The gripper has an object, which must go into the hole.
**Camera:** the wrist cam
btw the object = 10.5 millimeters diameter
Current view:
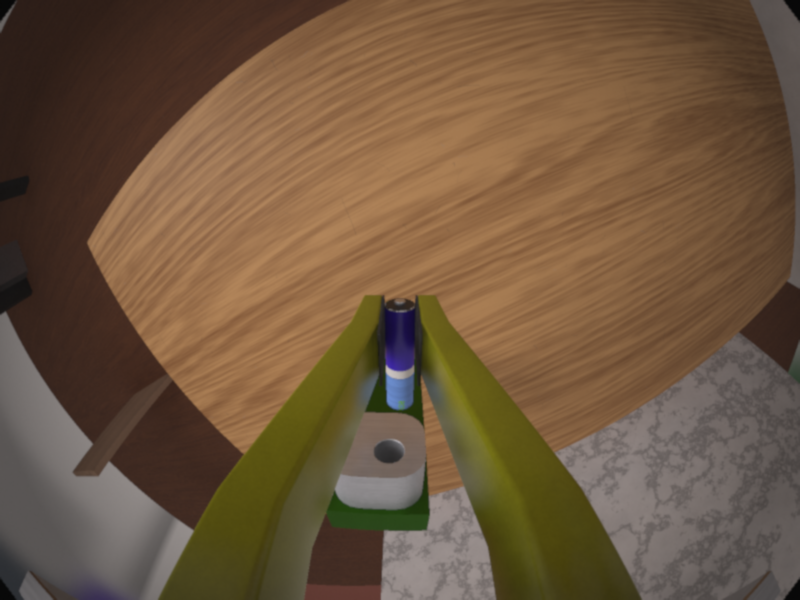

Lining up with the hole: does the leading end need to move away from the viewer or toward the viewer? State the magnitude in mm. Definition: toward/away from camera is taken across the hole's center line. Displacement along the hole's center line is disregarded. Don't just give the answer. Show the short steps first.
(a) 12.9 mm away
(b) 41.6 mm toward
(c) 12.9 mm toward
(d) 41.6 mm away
Leading end at (400, 401), hole at (389, 450)
Gap along the axis ≈ 17.0 mm
Pushed straight in, it lands at (400, 428)
Its miss has a component of 22.5 px away from the viewer
Scale that way ≈ 1.75 px/mm
Offset = 22.5 / 1.75 = 12.9 mm
Answer: c
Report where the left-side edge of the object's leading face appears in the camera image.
(387, 401)
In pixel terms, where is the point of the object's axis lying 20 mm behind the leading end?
(399, 362)
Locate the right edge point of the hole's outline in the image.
(404, 450)
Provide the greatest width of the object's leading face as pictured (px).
25
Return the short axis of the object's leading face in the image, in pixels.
17
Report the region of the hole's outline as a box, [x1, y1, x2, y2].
[373, 439, 404, 462]
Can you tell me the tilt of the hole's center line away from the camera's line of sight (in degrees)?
37
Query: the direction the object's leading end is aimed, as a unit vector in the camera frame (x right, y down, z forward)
[0.00, 0.91, 0.41]
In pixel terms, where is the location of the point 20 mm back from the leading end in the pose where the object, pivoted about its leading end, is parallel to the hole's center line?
(399, 362)
